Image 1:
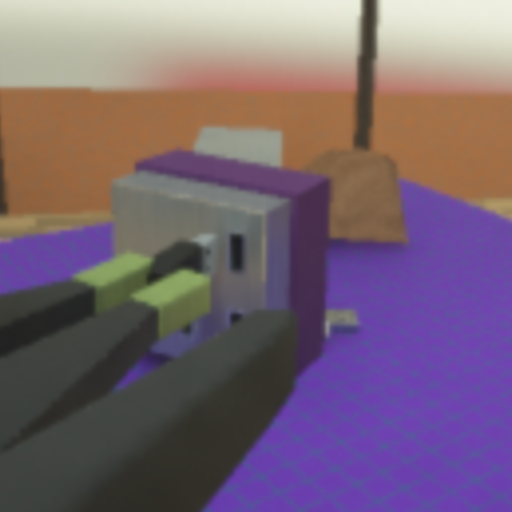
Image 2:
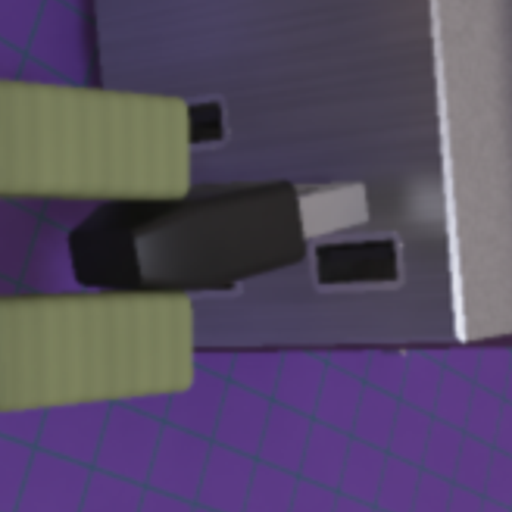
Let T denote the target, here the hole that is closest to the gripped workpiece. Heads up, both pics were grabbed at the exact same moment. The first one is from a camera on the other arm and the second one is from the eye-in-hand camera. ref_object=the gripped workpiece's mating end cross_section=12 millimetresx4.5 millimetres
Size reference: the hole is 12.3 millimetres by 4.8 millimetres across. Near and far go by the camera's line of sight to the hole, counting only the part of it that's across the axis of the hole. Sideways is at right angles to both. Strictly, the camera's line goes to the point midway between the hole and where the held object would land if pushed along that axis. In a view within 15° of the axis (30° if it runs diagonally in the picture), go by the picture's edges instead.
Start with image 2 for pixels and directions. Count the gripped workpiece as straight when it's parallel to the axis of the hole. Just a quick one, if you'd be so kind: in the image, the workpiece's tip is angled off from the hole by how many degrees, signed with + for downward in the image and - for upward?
-8°

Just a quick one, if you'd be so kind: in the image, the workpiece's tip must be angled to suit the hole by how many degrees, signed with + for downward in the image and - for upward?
+8°

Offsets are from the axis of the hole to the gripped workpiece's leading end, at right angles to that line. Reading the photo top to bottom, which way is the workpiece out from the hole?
Toward the top
